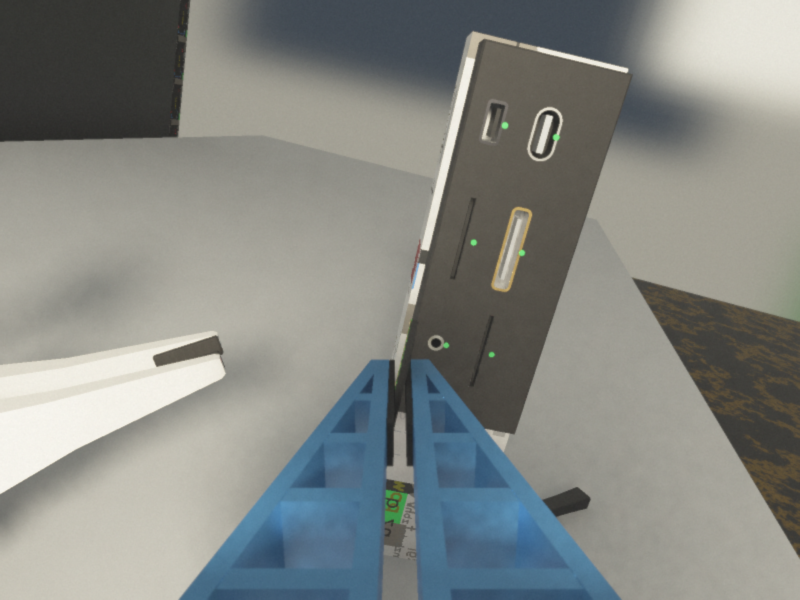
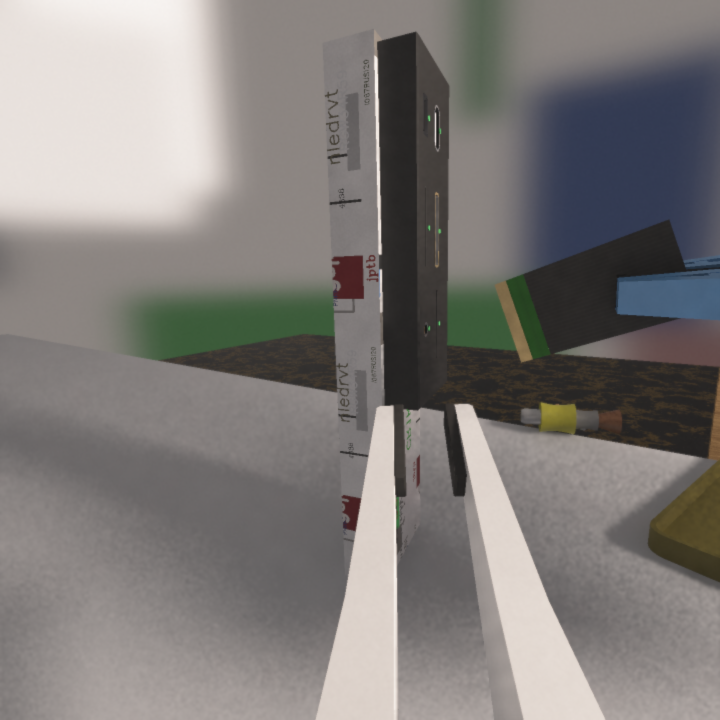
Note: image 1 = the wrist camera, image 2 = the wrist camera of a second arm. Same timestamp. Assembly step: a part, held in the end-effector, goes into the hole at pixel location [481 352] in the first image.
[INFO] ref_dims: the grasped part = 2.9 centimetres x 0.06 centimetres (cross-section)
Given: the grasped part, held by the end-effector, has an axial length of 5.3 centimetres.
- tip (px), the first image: (401, 363)
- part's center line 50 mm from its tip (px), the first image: (404, 381)
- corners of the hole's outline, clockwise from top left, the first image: (489, 315), (494, 316), (473, 387), (469, 386)
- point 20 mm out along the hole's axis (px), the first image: (488, 376)
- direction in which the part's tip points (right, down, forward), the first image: [-0.01, 0.02, 1.00]
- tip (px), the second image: (508, 323)
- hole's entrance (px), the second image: (436, 324)
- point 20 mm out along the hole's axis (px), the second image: (481, 325)
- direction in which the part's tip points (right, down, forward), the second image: [-0.82, 0.28, 0.49]
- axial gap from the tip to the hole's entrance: 33.7 mm
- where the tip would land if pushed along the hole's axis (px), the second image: (415, 322)
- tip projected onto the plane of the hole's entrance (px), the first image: (401, 324)
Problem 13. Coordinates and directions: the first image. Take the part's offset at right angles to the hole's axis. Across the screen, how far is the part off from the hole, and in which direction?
28.2 mm to the left
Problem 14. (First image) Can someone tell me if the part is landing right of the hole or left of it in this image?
It's landing left of it.
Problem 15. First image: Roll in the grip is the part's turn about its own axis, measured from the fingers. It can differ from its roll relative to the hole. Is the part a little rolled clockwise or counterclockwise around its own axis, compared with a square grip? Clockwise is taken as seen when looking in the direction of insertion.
clockwise
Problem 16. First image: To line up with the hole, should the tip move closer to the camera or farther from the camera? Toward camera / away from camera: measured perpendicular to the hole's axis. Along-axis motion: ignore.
farther
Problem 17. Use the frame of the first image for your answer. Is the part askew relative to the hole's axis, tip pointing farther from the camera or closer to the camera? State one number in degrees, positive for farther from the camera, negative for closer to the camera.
20
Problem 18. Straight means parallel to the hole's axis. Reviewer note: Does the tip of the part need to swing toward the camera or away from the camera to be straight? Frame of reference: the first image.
The tip needs to swing 20° toward the camera.
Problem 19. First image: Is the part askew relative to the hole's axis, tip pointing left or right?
left
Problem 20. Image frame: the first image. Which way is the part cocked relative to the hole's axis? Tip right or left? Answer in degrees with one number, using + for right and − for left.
-4
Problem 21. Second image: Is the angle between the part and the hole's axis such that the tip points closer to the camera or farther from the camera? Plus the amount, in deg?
farther, 6 degrees
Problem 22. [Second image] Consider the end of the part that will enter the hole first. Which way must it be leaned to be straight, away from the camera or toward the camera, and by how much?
Toward the camera, 6°
